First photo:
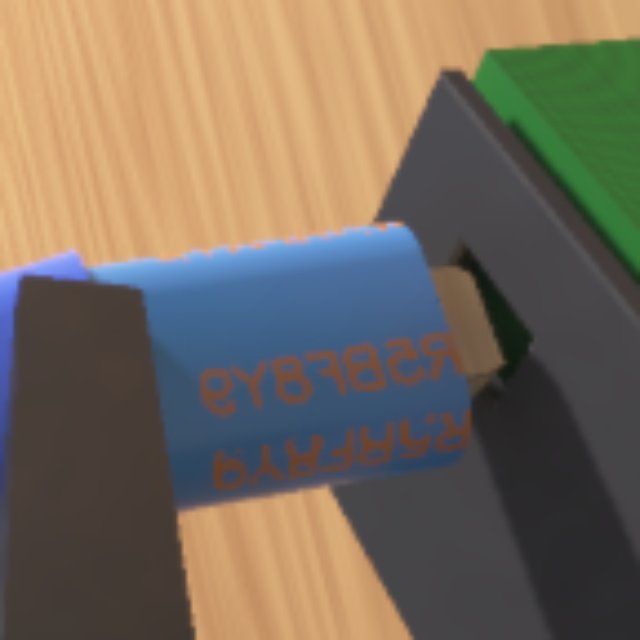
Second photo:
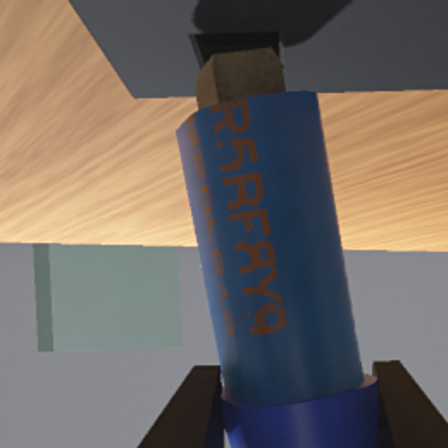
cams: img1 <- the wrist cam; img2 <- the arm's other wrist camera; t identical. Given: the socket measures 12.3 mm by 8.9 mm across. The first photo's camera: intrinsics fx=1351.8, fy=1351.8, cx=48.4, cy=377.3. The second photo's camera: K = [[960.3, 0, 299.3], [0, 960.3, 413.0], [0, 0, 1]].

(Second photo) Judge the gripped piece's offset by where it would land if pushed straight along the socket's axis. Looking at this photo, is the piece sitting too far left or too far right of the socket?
It's sitting too far left.
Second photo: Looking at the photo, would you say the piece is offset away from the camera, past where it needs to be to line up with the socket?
No
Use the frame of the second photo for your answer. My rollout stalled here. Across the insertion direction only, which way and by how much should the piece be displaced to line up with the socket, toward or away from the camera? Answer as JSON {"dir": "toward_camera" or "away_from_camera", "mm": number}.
{"dir": "away_from_camera", "mm": 1.6}
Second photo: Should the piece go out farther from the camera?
Yes
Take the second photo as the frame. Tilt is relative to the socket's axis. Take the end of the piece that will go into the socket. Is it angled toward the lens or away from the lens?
Toward the lens
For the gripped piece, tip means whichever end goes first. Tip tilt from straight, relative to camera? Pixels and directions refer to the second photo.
6° toward the camera.
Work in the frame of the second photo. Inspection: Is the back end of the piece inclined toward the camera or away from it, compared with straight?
The back end is inclined 6° away from the camera.
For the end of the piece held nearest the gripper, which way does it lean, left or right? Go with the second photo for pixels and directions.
right
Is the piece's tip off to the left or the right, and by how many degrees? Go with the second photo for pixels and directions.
The left, 9°
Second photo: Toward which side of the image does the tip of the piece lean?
Left
